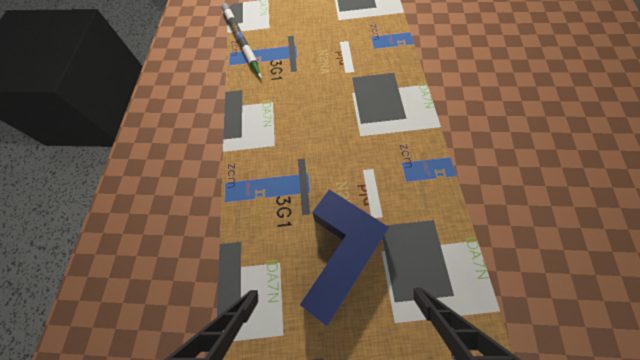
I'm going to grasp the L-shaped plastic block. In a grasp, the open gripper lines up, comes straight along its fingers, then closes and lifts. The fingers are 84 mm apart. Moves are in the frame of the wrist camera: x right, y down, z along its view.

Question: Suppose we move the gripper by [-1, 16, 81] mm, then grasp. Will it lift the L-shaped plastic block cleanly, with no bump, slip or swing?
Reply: Yes

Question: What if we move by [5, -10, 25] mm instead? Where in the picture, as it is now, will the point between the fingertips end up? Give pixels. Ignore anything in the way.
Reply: [340, 262]

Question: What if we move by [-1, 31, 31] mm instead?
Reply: [330, 323]

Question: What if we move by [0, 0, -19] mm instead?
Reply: [337, 310]

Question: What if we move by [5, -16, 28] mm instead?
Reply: [340, 252]
